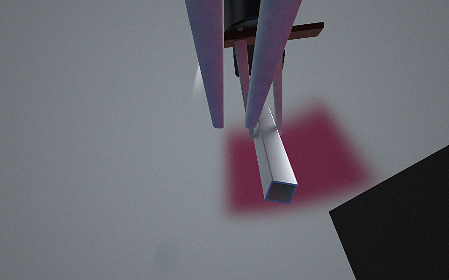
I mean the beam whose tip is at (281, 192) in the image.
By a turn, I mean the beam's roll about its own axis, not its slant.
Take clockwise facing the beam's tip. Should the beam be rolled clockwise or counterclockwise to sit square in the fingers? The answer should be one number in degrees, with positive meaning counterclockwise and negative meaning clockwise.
18
